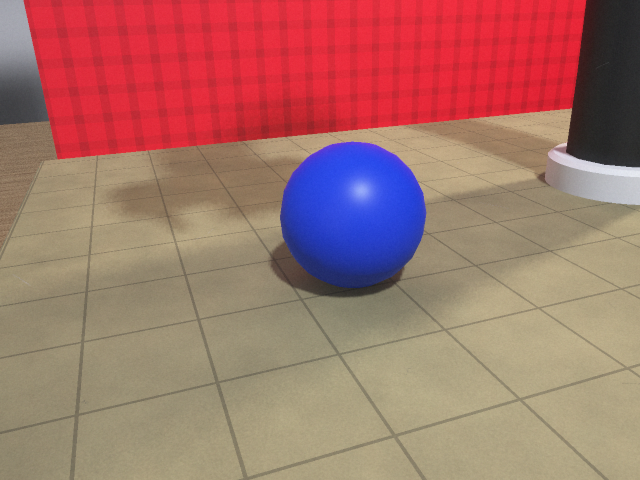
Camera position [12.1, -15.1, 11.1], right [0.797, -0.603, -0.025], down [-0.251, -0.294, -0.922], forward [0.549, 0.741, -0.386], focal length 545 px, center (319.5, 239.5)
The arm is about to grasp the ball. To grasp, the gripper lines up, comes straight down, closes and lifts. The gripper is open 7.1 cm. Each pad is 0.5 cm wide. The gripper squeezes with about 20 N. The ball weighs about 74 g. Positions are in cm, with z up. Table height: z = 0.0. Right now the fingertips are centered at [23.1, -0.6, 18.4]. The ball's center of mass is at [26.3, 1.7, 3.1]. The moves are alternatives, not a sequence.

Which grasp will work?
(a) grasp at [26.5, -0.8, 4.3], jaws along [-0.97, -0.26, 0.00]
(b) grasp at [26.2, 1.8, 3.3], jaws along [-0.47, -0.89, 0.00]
(b)

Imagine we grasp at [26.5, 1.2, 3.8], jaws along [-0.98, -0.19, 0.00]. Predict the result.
It's held firmly, and lifts cleanly.
